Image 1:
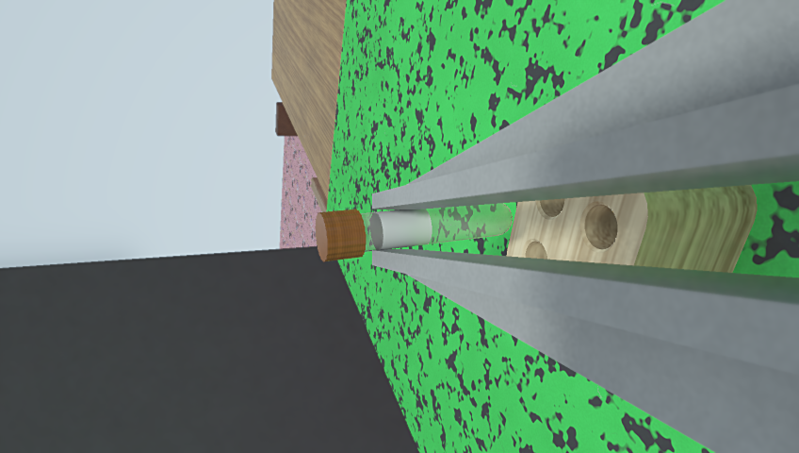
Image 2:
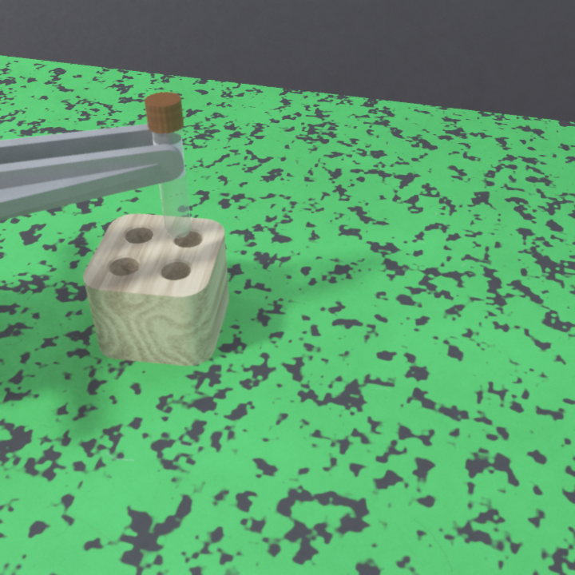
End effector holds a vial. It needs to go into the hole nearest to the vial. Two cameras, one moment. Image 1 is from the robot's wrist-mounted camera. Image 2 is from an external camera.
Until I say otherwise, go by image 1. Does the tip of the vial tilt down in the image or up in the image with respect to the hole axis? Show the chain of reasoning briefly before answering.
Tip at (509, 217)
30 mm back along its center line: (401, 228)
If it were straight, that would be at (401, 223)
The difference has a component of 5.5 px down in the image
At about 4.25 px/mm, that's 5.5 / 4.25 = 1.3 mm
Its tail end leans asin(1.3 / 30) = 2° that way, so its tip points up in the image
So: Up
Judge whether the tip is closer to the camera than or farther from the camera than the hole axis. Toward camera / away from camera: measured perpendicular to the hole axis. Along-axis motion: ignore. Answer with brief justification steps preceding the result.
Image 1: tip at (509, 217), hole at (549, 197)
Image 2: tip at (179, 235), hole at (175, 269)
Let g be the gap along the axis, d the offset away from image 1's camera, and s the offset downward in image 1
s ≈ 4.6 mm
In image 1 it looks 10.0 mm out along the axis: 0.79 g + 0.61 d - 0.01 s = 10.0
In image 2 it looks 2.6 mm across the axis (right is positive): 0.99 d - 0.1 s = 2.6
Solving: g = 10.3 mm, d = 3.1 mm
So: Farther
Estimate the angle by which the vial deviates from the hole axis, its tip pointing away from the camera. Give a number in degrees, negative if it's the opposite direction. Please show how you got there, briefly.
If it were straight, the vial would be seen about 56° from end-on
It's seen about 56° from end-on
Its tail end leans 56 - 56 = 0°
So: 0
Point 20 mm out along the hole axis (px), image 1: (482, 199)
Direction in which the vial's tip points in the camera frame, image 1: [0.93, -0.10, 0.36]
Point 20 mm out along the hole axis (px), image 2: (169, 221)
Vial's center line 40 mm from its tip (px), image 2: (166, 127)
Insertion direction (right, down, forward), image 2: [0.00, 0.77, 0.64]
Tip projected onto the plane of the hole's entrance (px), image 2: (182, 259)
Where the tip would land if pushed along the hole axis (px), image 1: (542, 215)
